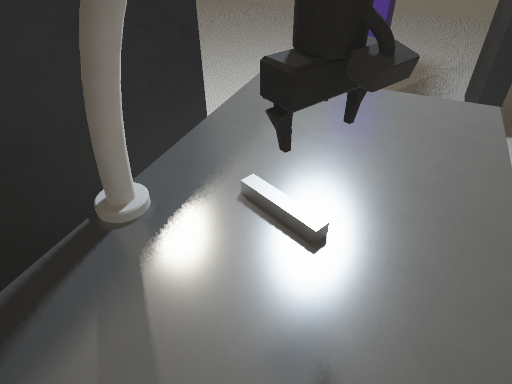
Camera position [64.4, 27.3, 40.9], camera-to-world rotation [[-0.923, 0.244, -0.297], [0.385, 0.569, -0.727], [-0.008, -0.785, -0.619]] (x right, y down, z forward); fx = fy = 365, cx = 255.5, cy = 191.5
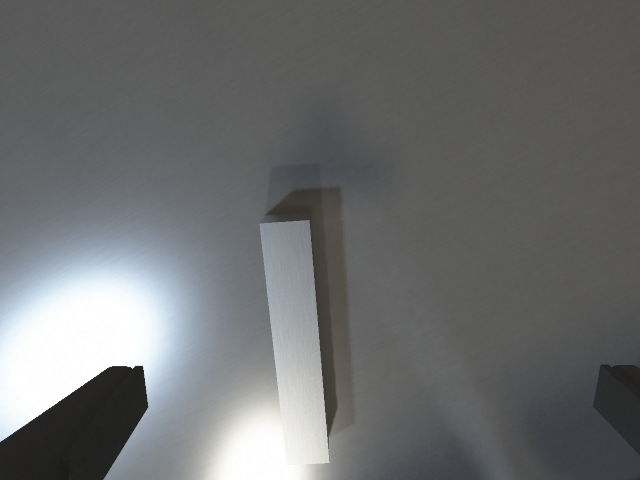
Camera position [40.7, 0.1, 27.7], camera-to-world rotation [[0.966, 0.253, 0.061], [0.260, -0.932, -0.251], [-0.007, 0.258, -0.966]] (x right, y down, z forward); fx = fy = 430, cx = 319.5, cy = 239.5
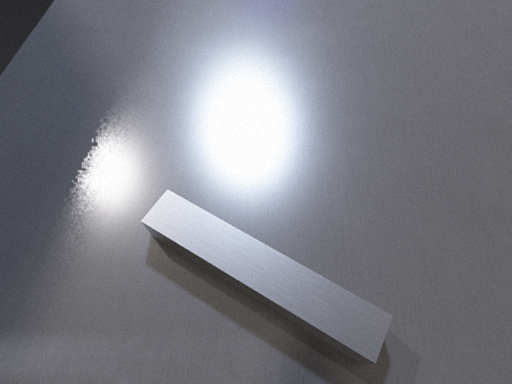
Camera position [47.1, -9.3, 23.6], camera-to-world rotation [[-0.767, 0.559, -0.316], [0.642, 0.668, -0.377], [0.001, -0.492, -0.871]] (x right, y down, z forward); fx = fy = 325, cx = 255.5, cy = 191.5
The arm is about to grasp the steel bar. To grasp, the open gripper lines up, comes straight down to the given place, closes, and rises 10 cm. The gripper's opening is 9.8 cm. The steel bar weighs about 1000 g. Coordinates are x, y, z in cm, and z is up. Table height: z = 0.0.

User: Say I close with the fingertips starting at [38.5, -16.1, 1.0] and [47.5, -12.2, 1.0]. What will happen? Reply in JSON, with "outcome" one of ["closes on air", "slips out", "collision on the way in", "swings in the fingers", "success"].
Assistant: {"outcome": "success"}
